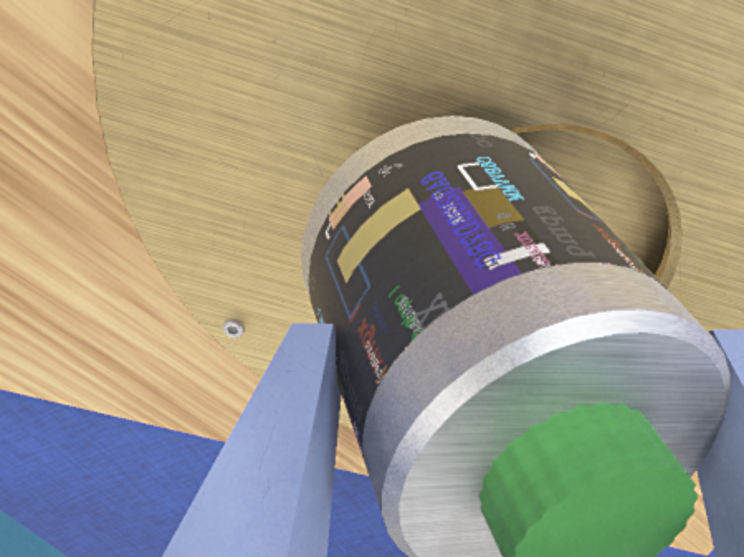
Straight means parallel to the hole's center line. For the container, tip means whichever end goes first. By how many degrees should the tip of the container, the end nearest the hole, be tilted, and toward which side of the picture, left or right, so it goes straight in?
21° to the right

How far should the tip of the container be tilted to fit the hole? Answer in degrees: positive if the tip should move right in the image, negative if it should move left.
+21°

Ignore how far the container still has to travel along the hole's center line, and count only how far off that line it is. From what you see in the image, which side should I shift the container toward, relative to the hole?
The right

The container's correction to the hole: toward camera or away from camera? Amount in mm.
Away from camera, 12 mm.

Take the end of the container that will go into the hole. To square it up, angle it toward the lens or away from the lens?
Away from the lens
